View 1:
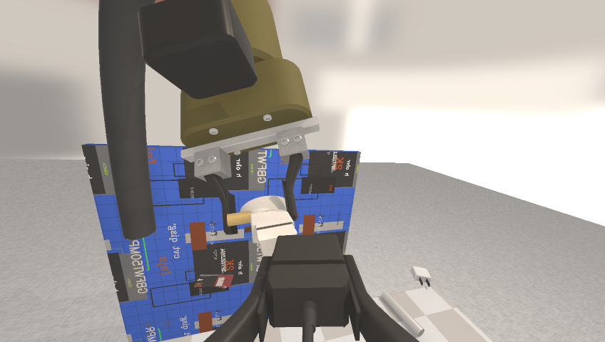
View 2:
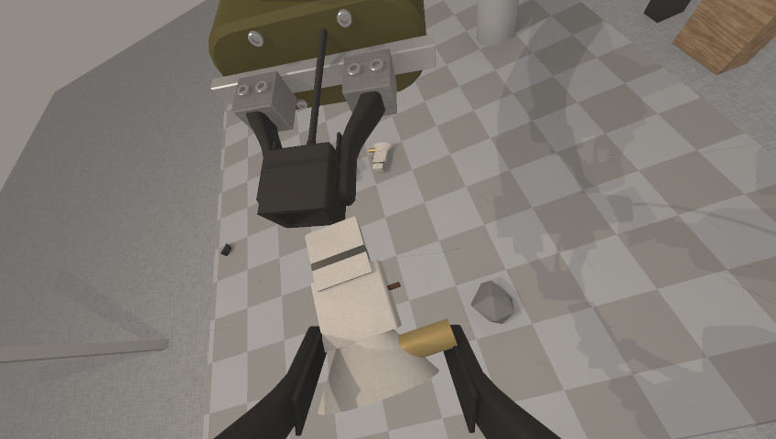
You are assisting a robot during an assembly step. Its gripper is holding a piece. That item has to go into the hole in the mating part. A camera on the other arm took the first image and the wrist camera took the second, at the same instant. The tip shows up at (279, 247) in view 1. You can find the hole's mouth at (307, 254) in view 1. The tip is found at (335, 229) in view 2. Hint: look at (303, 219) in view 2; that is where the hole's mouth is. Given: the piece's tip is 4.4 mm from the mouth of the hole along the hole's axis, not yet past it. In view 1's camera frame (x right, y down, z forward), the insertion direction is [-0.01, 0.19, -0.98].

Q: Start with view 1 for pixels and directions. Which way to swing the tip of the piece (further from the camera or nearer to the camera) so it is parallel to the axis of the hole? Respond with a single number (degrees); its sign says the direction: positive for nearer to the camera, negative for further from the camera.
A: -2.9
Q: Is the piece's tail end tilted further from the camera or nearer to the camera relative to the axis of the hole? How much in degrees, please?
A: 2.9° further
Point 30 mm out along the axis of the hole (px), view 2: (293, 316)
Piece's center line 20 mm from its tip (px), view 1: (272, 226)
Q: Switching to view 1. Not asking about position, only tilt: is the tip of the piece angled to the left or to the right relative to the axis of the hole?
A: Right
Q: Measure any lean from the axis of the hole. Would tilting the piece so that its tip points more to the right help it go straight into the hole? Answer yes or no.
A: no
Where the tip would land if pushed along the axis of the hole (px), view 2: (336, 216)
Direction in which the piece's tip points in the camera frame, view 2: [-0.31, -0.89, 0.34]
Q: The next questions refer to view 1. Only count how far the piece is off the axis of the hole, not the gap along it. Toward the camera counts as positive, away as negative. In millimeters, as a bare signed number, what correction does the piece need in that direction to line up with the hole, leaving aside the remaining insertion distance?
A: 1.2
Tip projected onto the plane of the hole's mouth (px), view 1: (278, 254)
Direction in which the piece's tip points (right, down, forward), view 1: [0.29, 0.17, -0.94]
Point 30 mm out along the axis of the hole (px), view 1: (306, 220)
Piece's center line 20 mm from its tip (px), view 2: (352, 292)
